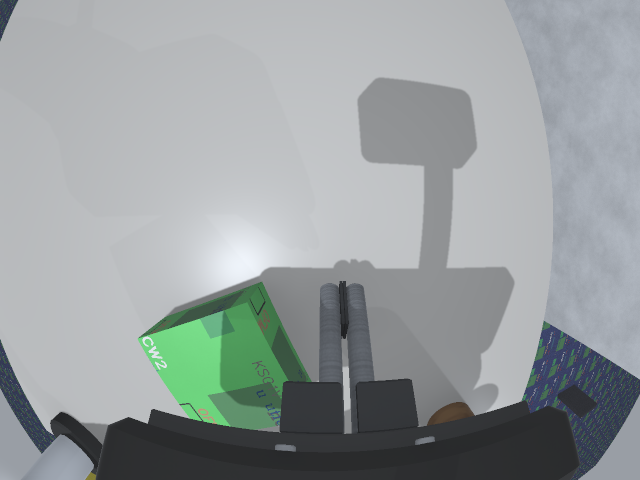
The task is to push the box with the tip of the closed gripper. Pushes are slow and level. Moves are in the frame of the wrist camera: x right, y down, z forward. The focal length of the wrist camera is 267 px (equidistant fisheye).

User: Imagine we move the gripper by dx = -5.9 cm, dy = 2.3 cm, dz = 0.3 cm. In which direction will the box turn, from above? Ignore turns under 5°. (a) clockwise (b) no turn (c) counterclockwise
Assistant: c

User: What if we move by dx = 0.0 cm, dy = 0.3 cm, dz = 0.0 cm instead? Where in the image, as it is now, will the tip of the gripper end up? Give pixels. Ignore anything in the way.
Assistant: [341, 296]

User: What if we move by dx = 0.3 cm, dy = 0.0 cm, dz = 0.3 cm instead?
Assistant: [347, 288]
